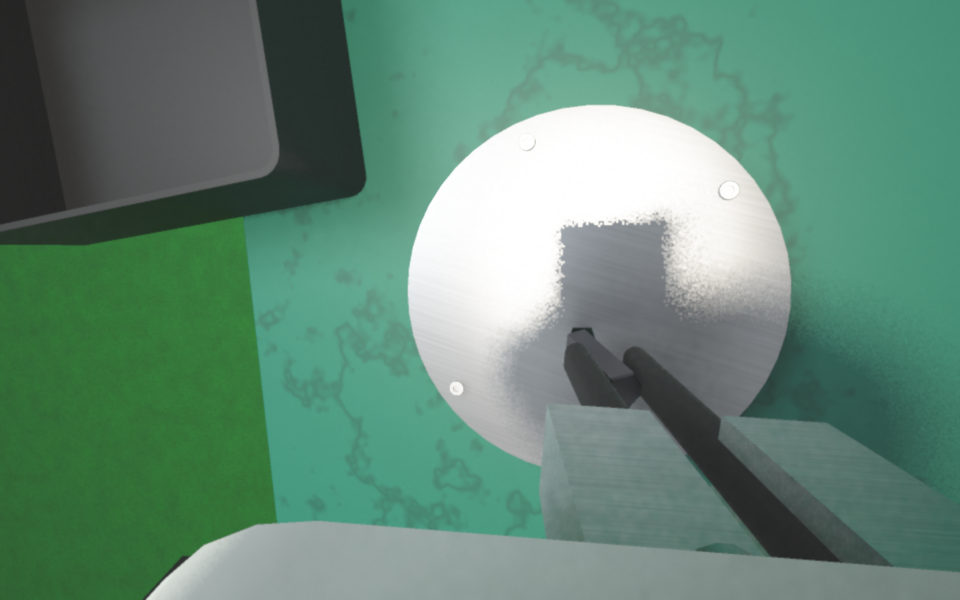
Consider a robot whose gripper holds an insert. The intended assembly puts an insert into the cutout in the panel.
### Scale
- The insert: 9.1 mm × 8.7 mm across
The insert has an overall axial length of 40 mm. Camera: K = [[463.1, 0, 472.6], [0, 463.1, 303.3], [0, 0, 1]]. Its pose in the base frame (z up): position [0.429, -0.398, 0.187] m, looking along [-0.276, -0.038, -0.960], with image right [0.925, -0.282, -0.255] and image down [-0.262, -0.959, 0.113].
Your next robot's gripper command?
Tilt the insert's tail end 18° left and 5° up in the image, pivoting on its tip. Roll it 12° clockwise, as seen from its tail end. Move the insert 0.9 mm right and 2.5 mm down in the image. Then guide it straight in.
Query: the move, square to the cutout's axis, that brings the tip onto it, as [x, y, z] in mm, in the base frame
[0.1, -2.7, 0.0]
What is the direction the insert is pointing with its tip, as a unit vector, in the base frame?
[-0.27, 0.17, -0.95]
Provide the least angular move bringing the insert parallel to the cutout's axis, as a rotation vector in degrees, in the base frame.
[-10, -16, 0]
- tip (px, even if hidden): [578, 342]
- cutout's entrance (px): [582, 340]
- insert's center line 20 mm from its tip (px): [598, 362]
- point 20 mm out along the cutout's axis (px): [580, 352]
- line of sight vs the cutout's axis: 11°
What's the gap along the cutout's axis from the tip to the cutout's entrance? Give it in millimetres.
Hard to tell from nearly end-on: about 4 to 22 mm. A side view would settle it.
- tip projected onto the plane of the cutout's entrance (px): [579, 333]
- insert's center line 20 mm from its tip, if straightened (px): [575, 356]
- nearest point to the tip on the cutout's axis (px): [580, 350]
